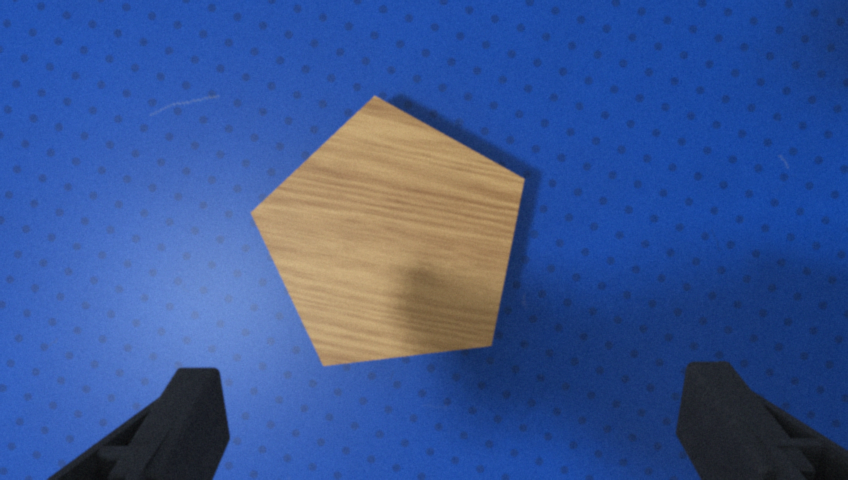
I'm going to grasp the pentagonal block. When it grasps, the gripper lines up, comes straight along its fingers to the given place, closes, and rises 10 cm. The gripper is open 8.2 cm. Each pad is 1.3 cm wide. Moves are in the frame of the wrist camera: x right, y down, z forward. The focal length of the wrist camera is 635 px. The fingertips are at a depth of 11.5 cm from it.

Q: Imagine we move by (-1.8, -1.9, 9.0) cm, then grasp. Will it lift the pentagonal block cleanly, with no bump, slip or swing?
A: Yes

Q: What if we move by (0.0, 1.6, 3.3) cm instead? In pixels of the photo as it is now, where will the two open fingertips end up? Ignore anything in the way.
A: (270, 436) and (622, 432)

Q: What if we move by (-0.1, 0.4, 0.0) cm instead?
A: (219, 428) and (673, 423)

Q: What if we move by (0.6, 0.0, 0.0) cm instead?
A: (257, 404) and (711, 399)

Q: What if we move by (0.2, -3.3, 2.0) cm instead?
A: (265, 225) and (652, 220)

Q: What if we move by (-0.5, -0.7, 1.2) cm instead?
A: (218, 354) and (628, 349)

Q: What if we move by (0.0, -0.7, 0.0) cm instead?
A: (225, 365) and (679, 359)

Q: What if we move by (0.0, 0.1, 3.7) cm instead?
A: (273, 366) and (618, 362)
